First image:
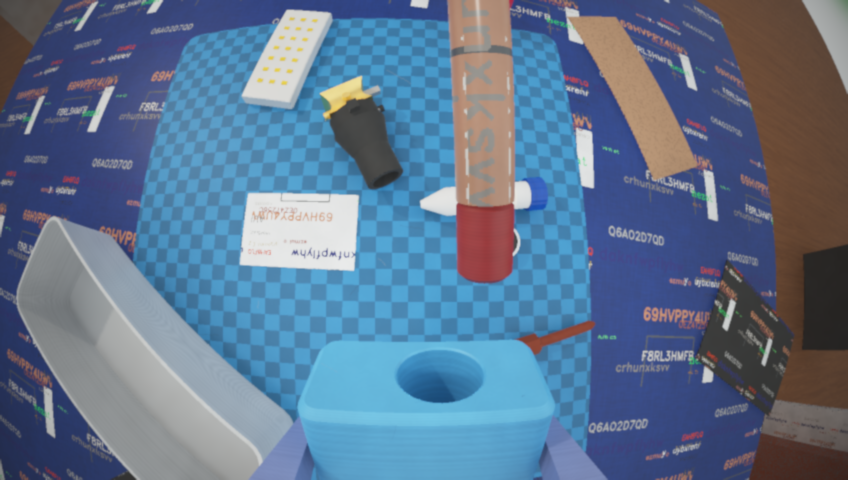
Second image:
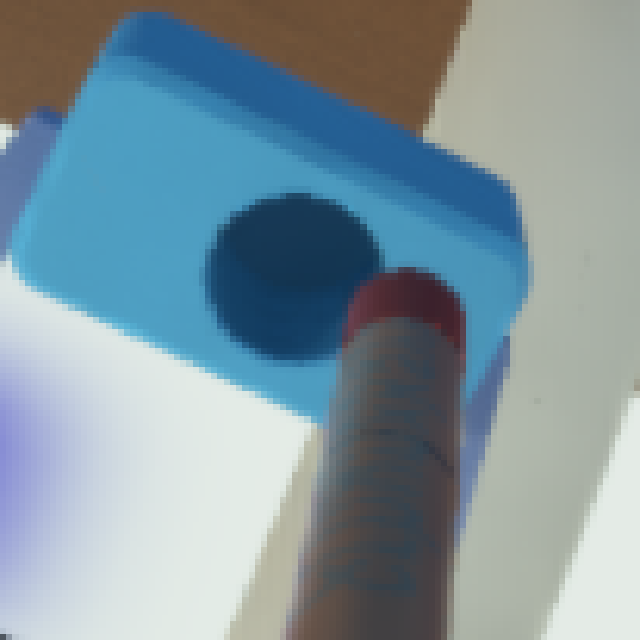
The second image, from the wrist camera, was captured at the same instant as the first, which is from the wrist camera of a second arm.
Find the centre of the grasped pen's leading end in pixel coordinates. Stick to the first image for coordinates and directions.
(484, 273)
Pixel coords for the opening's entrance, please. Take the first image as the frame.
(440, 372)
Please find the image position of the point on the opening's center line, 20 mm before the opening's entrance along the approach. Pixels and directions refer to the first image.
(442, 282)
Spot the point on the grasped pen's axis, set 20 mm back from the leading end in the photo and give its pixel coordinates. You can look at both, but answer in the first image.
(485, 172)
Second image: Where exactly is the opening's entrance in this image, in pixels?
(296, 279)
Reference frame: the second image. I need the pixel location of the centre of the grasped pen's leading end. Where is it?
(407, 321)
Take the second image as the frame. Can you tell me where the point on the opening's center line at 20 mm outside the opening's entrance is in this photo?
(288, 346)
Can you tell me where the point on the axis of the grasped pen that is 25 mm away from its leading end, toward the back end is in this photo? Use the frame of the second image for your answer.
(395, 421)
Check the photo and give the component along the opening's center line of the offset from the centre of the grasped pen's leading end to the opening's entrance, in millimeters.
18.8 mm
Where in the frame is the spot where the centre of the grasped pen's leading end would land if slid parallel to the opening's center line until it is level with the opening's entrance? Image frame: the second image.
(405, 260)
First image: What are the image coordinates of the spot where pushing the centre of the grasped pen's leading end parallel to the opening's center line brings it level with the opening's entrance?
(479, 352)
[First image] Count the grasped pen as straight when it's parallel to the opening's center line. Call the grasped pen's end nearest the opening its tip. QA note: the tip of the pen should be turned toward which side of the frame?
Left
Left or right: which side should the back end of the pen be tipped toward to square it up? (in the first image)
Right
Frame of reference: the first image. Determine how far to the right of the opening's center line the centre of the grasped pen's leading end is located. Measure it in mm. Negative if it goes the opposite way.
7.9
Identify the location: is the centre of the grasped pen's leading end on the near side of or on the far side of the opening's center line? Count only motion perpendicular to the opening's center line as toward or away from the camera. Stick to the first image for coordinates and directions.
far side
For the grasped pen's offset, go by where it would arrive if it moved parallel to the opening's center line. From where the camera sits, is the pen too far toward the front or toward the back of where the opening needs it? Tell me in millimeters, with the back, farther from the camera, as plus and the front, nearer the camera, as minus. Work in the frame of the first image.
+7.7 mm
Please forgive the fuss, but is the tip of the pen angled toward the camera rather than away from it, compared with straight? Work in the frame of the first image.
No
